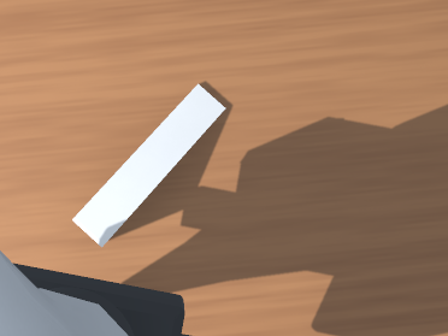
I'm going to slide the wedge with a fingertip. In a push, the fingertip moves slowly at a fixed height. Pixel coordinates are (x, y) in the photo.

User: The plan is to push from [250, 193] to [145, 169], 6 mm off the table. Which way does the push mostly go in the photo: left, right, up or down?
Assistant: left

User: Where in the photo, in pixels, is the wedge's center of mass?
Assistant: [136, 180]

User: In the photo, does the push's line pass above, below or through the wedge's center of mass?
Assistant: Above it

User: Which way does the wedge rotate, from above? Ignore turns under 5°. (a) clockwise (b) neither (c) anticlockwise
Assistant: c
